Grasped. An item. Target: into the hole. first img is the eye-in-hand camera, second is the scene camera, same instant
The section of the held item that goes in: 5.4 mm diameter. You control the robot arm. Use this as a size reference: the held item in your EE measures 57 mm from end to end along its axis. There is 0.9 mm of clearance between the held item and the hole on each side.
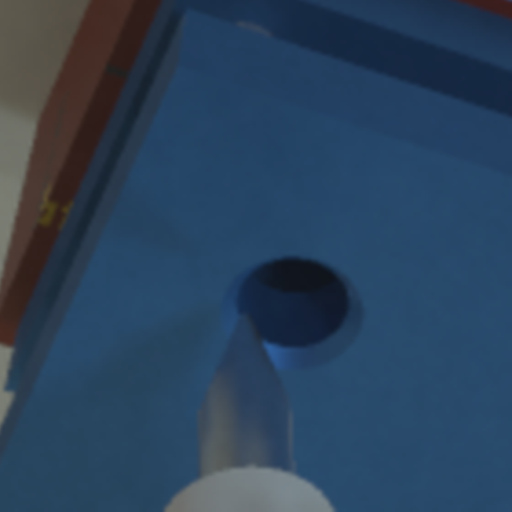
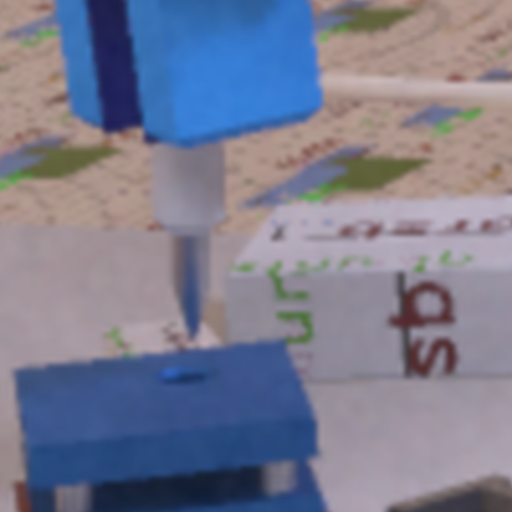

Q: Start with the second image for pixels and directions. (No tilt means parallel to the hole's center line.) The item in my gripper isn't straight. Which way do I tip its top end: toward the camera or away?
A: Away from the camera.
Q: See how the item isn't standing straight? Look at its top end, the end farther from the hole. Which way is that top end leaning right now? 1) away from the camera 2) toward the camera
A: 2
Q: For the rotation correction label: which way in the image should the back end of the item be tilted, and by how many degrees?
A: Left, 4°
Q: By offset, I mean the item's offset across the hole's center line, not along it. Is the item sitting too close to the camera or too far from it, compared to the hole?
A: Too far
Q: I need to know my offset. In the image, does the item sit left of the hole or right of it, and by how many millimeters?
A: Right of it, 1.5 mm
